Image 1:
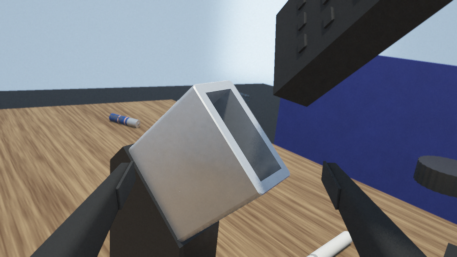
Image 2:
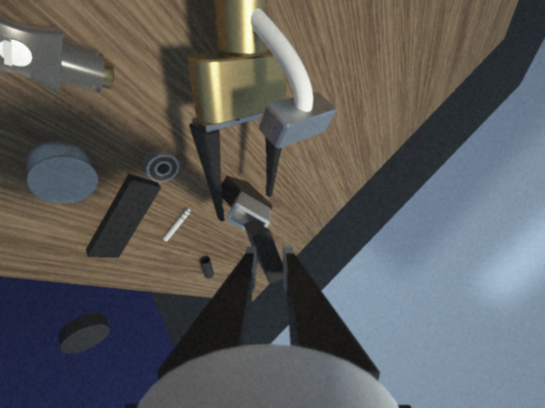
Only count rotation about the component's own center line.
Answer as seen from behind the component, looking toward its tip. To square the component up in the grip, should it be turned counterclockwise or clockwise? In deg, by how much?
20.8 degrees clockwise
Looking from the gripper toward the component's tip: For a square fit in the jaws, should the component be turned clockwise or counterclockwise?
Clockwise
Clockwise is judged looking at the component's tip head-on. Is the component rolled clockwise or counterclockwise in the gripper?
Clockwise
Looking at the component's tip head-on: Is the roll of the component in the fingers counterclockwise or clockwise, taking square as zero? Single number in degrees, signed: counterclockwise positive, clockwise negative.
-20.8
